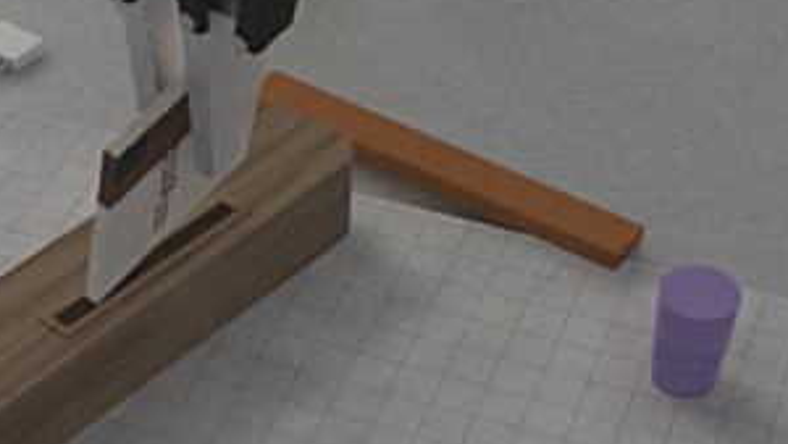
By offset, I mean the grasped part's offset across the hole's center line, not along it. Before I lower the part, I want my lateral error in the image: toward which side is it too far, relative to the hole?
The right.

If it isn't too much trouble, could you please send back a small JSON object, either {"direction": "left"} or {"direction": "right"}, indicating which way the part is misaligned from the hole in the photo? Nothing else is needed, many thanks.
{"direction": "right"}

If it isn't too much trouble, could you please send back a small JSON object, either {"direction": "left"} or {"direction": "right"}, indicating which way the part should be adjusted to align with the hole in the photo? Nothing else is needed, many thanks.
{"direction": "left"}

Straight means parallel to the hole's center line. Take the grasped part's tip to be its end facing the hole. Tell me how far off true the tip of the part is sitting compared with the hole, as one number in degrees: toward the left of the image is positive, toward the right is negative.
7°

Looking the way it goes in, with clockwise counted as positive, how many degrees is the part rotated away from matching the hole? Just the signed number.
-6

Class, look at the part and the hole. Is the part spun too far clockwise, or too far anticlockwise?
anticlockwise

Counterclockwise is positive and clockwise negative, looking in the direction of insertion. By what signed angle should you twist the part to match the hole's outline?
-6°

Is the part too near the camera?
Yes

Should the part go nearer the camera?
No

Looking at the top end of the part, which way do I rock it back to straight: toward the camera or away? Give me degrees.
Away from the camera, 16°

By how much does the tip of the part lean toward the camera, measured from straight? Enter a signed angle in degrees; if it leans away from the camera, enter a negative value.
-16°
